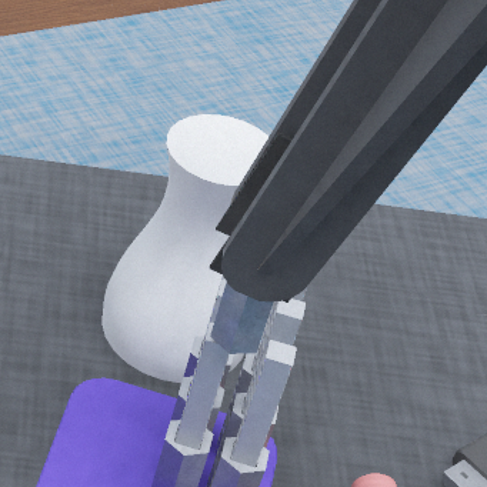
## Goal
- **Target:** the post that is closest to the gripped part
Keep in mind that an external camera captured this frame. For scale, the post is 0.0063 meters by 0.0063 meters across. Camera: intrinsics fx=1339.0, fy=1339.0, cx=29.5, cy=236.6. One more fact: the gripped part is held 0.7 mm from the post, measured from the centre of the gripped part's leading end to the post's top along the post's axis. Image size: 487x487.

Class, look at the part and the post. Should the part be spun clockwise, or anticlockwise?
anticlockwise

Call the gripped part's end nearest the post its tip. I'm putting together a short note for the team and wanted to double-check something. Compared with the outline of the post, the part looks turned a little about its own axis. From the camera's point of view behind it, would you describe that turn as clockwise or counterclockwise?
Clockwise

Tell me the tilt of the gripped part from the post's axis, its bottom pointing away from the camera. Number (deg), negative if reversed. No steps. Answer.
0.0

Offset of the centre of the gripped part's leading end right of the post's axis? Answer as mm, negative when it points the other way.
3.6

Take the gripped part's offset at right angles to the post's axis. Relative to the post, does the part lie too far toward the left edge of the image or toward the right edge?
It lies too far toward the right edge.

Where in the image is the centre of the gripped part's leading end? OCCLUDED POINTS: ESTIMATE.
(236, 337)

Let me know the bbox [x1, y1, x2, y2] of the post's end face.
[204, 321, 236, 347]

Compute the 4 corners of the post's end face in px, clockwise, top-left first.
(210, 321), (236, 329), (231, 347), (204, 339)

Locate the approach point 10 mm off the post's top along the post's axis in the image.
(230, 303)

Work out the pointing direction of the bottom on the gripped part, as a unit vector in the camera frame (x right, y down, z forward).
[-0.12, 0.75, 0.65]

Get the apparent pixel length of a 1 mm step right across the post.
4.4

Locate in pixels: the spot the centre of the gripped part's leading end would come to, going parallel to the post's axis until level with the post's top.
(235, 339)
